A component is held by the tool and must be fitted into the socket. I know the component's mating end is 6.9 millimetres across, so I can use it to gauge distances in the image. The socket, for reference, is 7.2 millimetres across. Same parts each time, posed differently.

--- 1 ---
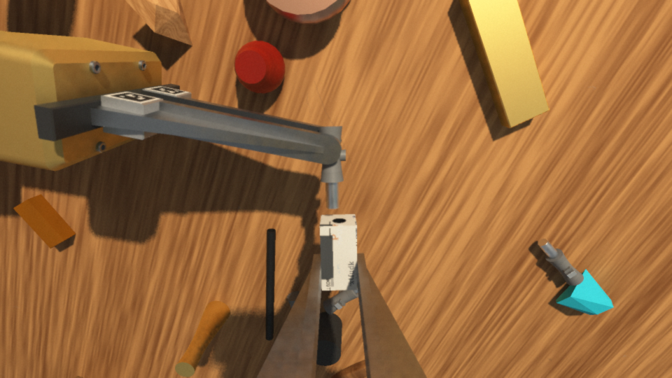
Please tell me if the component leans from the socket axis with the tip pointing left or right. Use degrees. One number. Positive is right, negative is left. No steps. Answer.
0
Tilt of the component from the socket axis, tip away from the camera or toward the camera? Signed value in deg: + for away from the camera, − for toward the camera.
-4
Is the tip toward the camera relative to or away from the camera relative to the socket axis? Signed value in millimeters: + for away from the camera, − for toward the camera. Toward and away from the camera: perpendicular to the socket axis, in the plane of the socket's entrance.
1.9
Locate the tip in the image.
(332, 207)
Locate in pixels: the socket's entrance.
(339, 220)
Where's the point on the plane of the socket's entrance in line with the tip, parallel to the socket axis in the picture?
(333, 219)

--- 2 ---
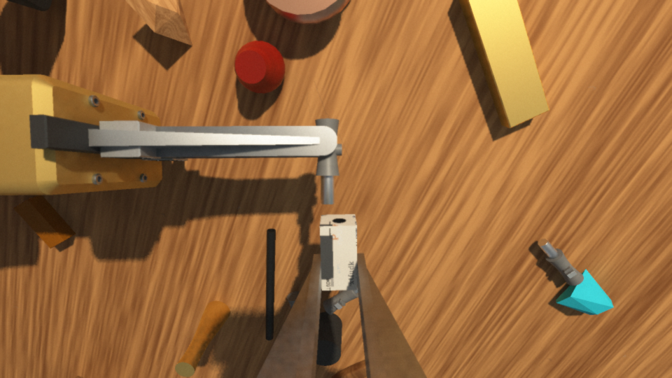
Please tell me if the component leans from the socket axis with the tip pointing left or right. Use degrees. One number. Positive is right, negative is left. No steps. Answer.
-1
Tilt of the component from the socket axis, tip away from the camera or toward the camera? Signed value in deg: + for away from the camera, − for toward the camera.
-12
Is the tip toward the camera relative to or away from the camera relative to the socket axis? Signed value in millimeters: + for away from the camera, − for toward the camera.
-3.5
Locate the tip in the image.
(327, 203)
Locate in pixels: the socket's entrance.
(339, 220)
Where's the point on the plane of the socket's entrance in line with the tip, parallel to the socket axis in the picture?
(328, 223)

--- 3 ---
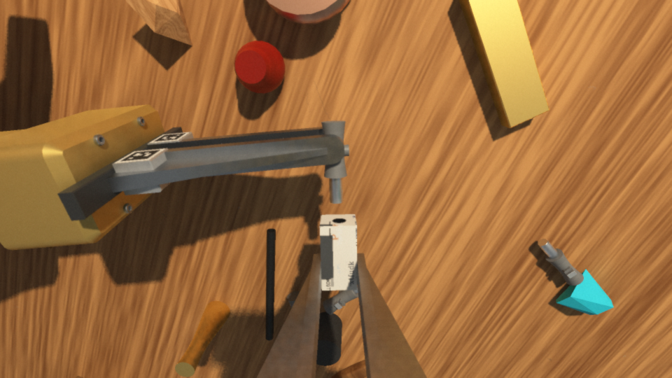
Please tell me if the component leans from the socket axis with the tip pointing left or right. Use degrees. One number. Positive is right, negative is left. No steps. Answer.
1
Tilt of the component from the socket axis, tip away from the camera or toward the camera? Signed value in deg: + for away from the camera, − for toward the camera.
1
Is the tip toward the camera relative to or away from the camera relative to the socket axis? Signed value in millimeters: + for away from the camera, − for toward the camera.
4.2
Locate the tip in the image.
(336, 201)
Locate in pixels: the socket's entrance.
(339, 220)
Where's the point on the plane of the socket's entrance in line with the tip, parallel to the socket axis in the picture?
(336, 217)

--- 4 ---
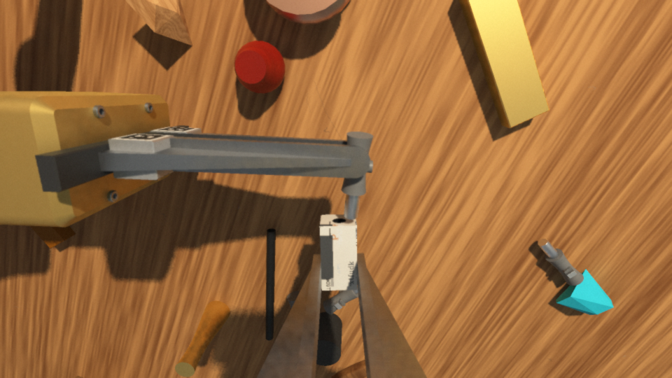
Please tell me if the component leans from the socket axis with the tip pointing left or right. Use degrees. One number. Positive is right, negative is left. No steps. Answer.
-6
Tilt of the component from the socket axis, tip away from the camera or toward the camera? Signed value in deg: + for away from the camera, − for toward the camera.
9
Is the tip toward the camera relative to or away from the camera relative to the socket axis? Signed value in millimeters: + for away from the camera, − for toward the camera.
-6.2
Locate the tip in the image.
(350, 216)
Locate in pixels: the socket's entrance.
(339, 220)
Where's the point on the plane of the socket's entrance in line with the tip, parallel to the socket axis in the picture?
(350, 225)

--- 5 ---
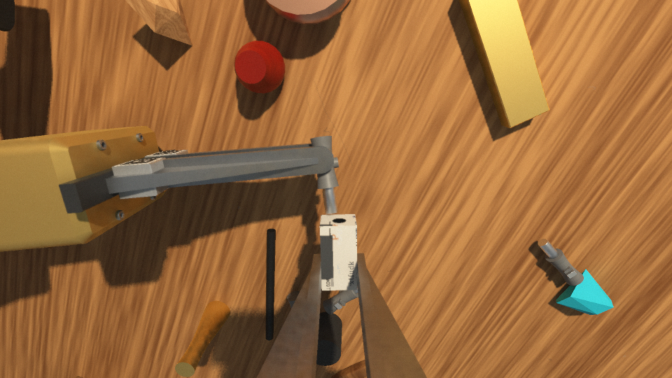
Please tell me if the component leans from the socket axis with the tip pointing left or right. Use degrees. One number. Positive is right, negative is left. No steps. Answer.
7
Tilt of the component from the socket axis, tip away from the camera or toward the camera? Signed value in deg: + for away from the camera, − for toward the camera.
-11
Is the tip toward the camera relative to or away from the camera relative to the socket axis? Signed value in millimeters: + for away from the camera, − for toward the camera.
9.9
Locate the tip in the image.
(331, 212)
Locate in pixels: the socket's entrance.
(339, 220)
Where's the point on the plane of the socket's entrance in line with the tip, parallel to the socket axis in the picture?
(331, 214)

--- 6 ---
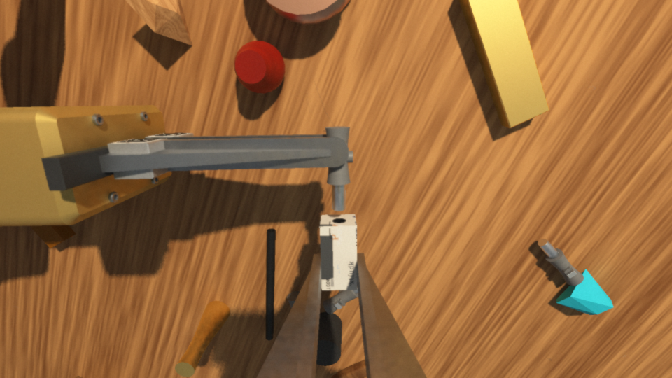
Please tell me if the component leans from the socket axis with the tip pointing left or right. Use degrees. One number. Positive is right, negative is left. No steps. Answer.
0
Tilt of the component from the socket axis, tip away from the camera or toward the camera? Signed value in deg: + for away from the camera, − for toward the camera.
0
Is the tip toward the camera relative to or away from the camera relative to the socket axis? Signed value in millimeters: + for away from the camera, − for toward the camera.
0.0
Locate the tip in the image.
(339, 208)
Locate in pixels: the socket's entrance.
(339, 220)
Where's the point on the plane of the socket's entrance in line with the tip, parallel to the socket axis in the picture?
(339, 220)

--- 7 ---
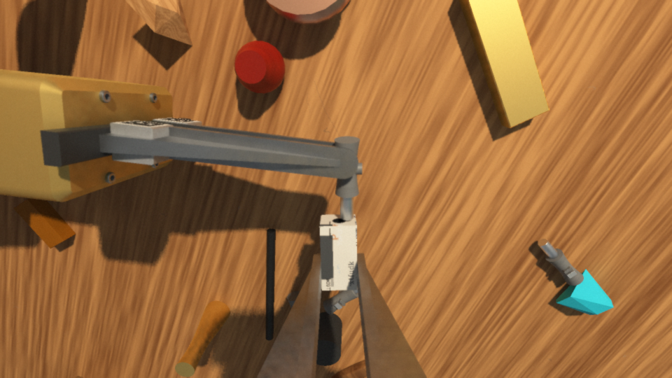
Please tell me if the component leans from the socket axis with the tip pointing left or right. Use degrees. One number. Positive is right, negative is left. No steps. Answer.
0
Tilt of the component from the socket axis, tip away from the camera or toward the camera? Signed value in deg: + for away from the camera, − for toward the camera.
10
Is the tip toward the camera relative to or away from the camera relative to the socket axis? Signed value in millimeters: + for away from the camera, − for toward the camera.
0.1
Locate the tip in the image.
(347, 217)
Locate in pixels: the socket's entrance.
(339, 220)
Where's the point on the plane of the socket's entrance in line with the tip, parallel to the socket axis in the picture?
(347, 220)

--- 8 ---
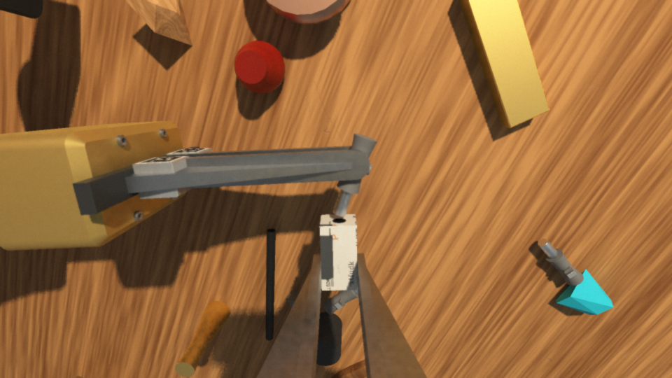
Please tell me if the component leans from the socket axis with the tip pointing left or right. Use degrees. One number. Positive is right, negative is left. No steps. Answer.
-19
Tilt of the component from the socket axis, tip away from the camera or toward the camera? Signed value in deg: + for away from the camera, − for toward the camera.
2
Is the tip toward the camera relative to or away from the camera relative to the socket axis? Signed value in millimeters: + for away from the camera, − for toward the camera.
0.1
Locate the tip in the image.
(339, 213)
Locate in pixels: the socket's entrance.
(339, 220)
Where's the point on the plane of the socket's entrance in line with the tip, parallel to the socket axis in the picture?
(339, 220)
